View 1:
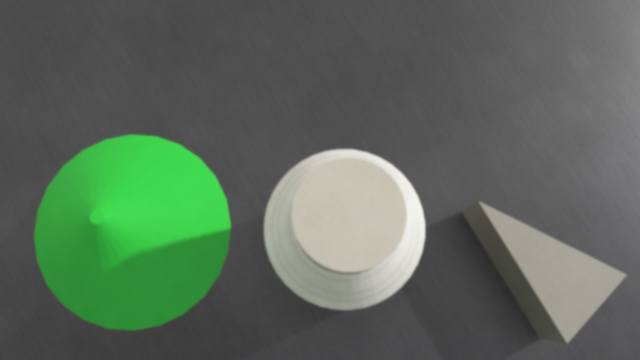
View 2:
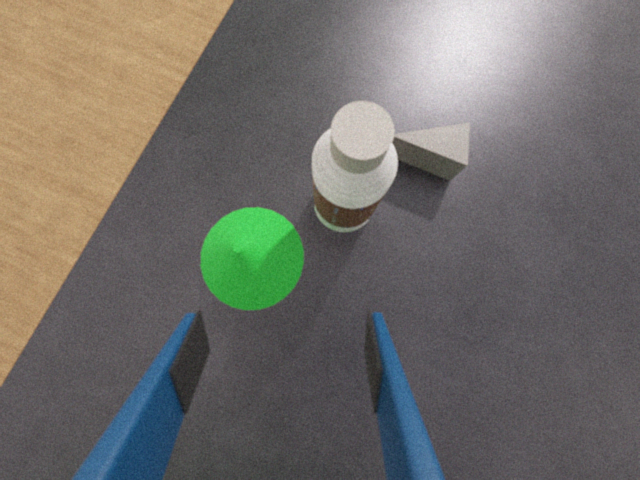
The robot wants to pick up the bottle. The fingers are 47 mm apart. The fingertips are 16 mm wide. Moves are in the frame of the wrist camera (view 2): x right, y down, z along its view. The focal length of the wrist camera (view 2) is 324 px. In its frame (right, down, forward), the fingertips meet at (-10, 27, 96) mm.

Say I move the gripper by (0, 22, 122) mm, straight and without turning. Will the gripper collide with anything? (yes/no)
no

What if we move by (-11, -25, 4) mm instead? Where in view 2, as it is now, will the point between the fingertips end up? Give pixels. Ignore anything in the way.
(252, 246)

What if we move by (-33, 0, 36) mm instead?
(214, 305)

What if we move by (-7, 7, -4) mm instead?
(259, 358)

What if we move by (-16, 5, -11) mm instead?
(220, 361)
